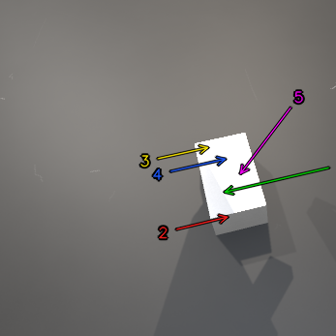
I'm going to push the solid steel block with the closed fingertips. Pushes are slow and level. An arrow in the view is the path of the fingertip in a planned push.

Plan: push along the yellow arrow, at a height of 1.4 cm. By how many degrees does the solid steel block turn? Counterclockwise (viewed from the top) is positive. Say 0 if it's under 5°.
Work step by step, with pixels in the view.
The push goes from [157, 158] to [207, 147].
In the view, it goes mostly right.
The center of mass is at [230, 182]. Projected to the push's height, it's at [229, 177].
The push's line passes above the center of mass.
Pushing right, above the center of mass, turns it clockwise.
Answer: -18
